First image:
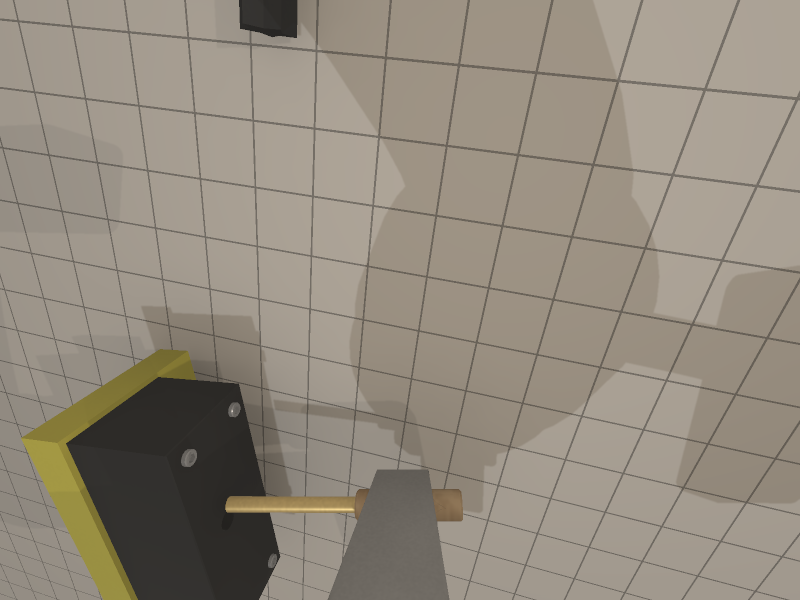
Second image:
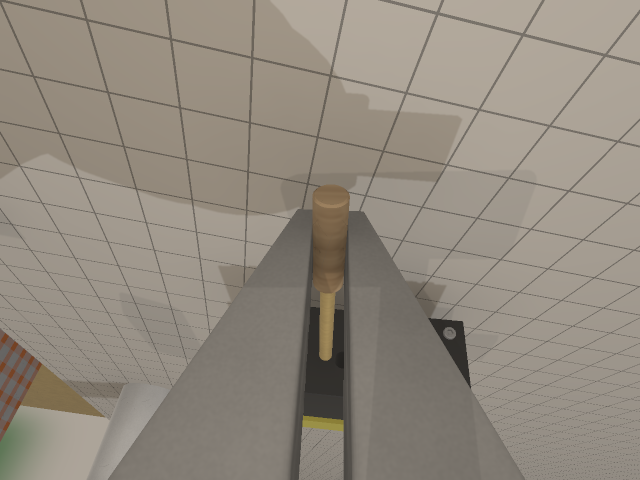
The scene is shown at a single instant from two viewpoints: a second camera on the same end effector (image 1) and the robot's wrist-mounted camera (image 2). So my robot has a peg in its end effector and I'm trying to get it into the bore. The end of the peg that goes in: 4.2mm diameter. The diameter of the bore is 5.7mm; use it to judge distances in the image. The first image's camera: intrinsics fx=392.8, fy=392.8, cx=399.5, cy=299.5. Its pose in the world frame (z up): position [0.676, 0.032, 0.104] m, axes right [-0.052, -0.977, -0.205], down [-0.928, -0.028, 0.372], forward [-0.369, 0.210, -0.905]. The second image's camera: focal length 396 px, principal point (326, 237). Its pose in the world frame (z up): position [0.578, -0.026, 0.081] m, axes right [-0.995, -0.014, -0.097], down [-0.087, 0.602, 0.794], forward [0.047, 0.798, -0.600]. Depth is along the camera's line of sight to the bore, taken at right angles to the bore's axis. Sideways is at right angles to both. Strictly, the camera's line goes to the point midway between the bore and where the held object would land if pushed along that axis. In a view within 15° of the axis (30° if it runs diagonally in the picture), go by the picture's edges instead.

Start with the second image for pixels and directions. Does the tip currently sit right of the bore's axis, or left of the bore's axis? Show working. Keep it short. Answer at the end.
Tip at (325, 354), bore at (342, 359)
Gap along the axis ≈ 1.4 mm
Pushed straight in, it lands at (325, 356)
Its miss has a component of 17.7 px left
Scale that way ≈ 2.99 px/mm
Offset = 17.7 / 2.99 = 5.9 mm
Final answer: Left

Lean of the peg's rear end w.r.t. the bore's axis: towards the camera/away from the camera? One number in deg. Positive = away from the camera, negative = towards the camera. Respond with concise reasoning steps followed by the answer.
Tip at (325, 354)
50 mm back along its center line: (329, 250)
If it were straight, that would be at (328, 275)
The difference has a component of 26.1 px away from the camera
At about 3.52 px/mm, that's 26.1 / 3.52 = 7.4 mm
Its rear end leans asin(7.4 / 50) = 9° that way, so its tip points towards the camera
Final answer: 9

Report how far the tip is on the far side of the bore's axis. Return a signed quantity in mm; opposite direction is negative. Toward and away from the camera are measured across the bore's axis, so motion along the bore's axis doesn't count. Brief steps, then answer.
The second image: tip at (325, 354), bore at (342, 359)
The first image: tip at (229, 504), bore at (227, 519)
Let g be the gap along the axis, d the offset away from the second image's camera, and s the offset to the right in the second image
s ≈ -5.9 mm
In the second image it looks 0.7 mm out along the axis: 0.34 g + 0.94 d + 0.06 s = 0.7
In the first image it looks -1.0 mm out along the axis: 0.86 g + 0.29 d + 0.42 s = -1.0
Solving: g = 1.5 mm, d = 0.6 mm
Final answer: 0.6
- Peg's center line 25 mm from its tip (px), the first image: (312, 504)
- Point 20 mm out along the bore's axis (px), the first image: (289, 530)
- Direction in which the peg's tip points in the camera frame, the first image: [-1.00, 0.04, 0.08]
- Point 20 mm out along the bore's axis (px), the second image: (346, 335)
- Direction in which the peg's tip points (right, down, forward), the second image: [-0.02, 0.71, 0.70]
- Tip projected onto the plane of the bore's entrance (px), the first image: (224, 503)

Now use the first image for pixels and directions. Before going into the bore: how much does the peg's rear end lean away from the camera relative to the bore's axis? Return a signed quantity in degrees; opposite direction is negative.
5

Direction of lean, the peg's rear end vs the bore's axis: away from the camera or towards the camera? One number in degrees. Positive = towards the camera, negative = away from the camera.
-5

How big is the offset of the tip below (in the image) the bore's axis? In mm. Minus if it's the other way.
-4.0

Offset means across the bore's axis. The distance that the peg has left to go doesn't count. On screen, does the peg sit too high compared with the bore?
Yes

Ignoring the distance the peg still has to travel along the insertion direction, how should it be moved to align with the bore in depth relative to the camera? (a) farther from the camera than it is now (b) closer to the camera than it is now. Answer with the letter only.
a
